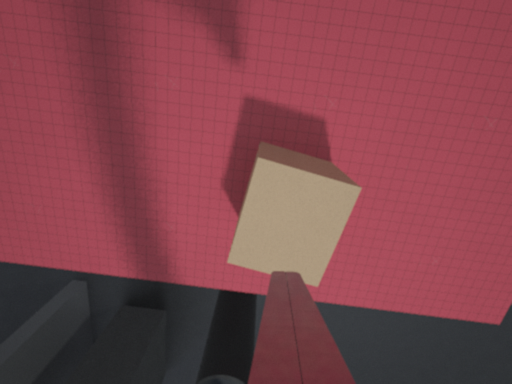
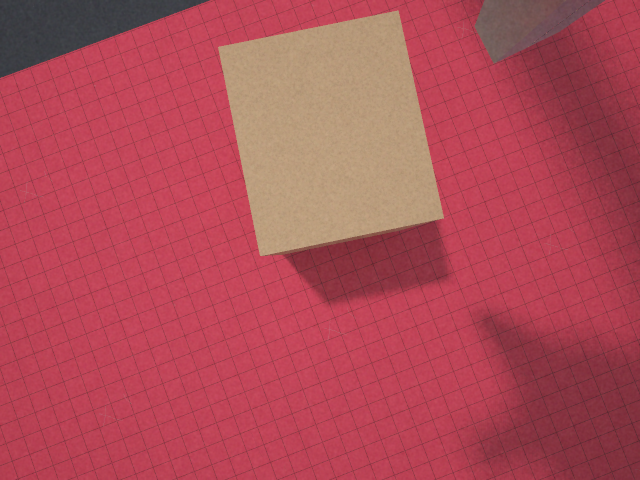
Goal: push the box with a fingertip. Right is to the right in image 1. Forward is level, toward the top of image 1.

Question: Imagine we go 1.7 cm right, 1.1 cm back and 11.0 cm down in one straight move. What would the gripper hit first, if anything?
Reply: The box
